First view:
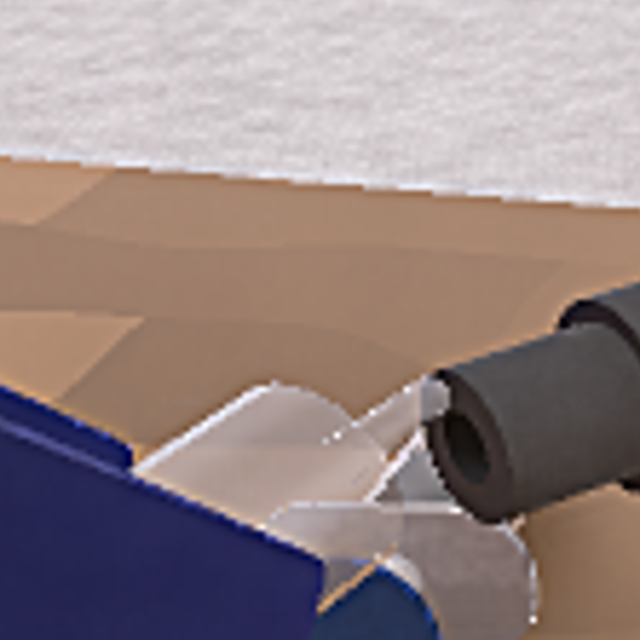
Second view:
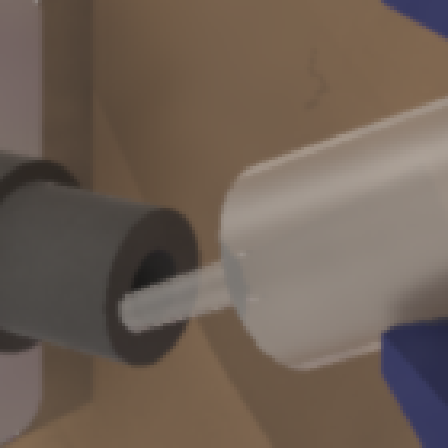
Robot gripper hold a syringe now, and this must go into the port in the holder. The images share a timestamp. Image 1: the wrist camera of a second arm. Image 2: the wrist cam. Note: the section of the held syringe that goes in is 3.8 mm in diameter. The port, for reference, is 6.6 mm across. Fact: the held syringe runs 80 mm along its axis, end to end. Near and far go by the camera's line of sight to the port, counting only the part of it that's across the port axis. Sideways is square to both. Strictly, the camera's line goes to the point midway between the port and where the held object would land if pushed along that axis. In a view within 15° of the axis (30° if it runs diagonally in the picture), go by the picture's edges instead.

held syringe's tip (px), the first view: [434, 393]
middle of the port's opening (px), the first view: [466, 448]
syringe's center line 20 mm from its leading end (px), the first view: [291, 496]
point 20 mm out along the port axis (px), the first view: [254, 520]
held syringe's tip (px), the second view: [131, 313]
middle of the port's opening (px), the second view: [154, 286]
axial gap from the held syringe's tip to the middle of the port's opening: 1.9 mm
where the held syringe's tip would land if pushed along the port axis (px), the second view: [114, 308]
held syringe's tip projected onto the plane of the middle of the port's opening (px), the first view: [453, 386]
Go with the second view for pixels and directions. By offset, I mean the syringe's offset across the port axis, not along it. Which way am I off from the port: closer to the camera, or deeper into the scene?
Closer to the camera.
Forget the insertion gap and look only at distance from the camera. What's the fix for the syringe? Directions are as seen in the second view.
Move it away from the camera.
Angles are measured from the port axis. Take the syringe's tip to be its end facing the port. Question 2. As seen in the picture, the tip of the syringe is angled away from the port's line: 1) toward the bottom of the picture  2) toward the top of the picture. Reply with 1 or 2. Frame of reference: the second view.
1
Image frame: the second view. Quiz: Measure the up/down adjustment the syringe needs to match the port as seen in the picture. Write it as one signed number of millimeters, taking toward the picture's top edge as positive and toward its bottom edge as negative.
+2.6 mm
